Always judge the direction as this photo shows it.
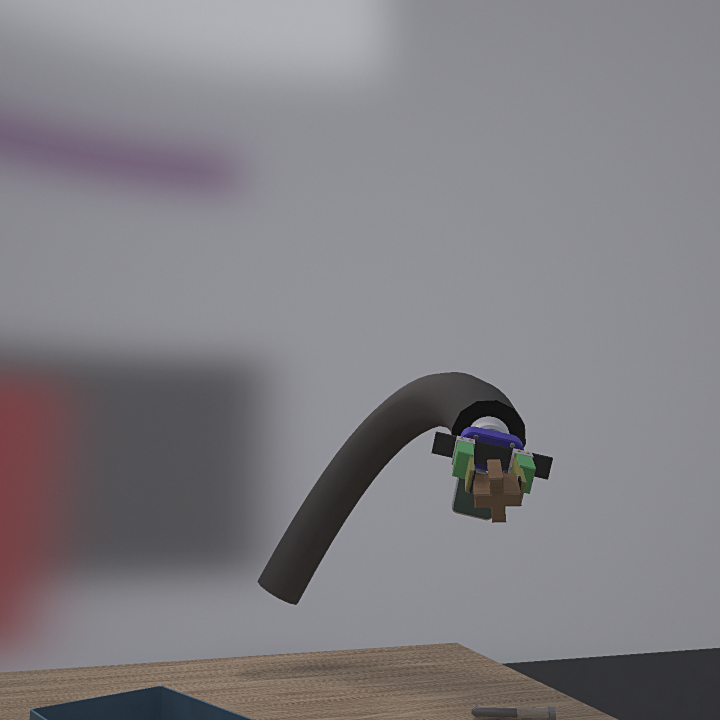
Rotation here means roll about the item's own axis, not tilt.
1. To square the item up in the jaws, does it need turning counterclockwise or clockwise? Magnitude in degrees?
clockwise, 16.0°
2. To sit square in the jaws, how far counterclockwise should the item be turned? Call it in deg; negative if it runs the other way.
-16.0
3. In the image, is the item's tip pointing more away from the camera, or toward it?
toward
